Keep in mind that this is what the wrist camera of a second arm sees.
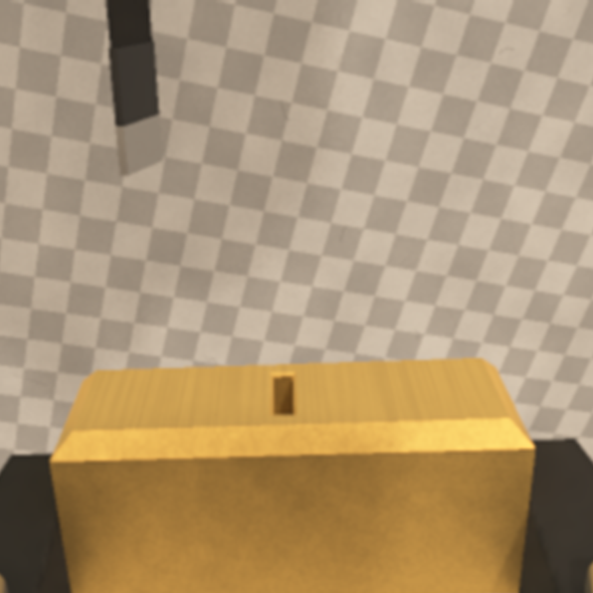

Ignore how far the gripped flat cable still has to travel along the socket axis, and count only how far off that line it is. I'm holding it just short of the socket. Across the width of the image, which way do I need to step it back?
To the right.

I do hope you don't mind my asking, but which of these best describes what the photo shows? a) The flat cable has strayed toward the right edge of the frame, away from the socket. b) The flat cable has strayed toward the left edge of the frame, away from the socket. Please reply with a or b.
b

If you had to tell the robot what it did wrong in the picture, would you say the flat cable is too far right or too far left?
I'd say it's too far left.

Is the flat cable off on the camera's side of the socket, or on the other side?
the other side

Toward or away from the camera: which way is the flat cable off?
Away from the camera

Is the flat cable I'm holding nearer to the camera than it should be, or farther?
It's farther than it should be.
